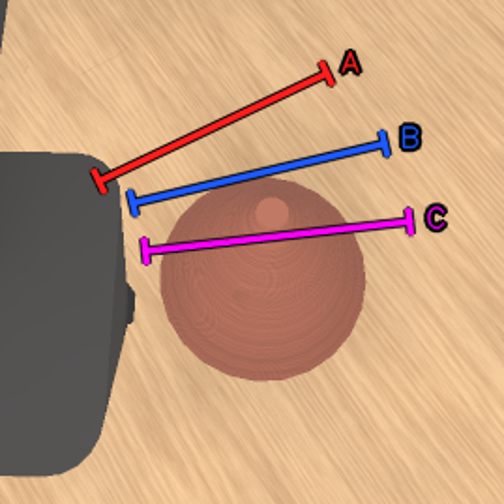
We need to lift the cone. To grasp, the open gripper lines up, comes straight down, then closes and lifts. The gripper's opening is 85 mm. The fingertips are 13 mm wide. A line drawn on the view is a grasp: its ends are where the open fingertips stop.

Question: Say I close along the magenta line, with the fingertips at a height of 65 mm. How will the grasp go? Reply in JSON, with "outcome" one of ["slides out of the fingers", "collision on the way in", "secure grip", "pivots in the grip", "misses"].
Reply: {"outcome": "secure grip"}
